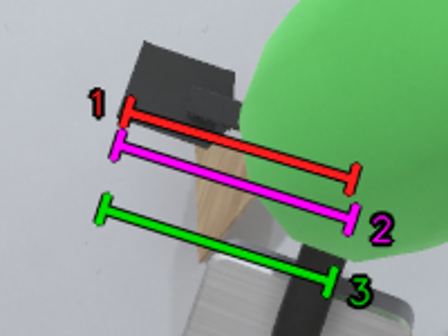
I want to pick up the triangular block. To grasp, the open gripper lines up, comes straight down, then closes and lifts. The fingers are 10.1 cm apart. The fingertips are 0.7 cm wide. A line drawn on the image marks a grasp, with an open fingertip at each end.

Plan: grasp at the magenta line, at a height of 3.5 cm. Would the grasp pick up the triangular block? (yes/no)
no
